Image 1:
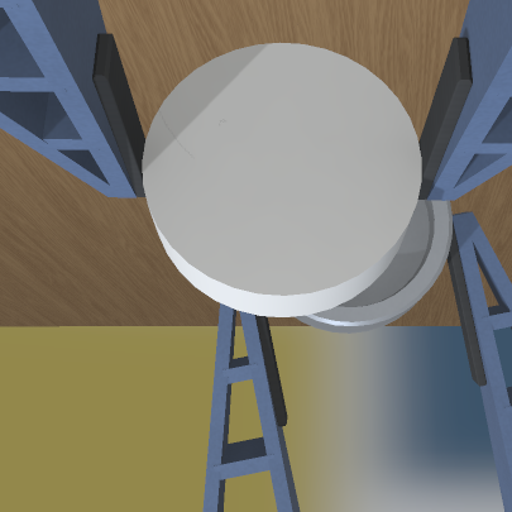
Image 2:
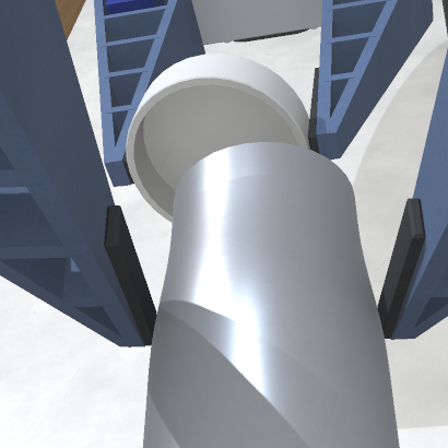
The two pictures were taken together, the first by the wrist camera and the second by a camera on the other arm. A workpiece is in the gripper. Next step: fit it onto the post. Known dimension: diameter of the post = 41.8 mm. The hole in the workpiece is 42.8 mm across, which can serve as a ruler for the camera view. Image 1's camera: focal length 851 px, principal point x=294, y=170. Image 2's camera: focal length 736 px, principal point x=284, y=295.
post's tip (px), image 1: x=349, y=221
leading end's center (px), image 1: x=282, y=191
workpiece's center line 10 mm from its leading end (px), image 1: x=282, y=168
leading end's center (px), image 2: x=217, y=164
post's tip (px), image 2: x=264, y=205
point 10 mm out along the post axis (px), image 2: x=263, y=173
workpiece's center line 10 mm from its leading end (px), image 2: x=223, y=144
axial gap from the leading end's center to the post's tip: 19 mm
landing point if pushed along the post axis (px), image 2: x=216, y=223
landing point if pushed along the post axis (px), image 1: x=287, y=204
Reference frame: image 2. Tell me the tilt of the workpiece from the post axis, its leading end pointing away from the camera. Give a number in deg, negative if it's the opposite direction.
-15
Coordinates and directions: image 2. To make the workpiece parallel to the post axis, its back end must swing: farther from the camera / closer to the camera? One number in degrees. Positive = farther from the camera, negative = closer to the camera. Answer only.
-15
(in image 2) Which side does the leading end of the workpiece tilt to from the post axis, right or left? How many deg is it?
7 degrees left
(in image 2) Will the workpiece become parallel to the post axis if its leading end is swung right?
yes
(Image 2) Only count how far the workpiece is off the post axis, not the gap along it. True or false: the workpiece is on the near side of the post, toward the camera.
False
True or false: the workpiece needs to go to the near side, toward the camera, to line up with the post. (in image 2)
True
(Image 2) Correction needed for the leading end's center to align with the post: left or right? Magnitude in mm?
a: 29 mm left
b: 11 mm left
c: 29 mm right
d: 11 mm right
d
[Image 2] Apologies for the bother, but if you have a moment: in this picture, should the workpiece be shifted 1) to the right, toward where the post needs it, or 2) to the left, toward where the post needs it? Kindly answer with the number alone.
1
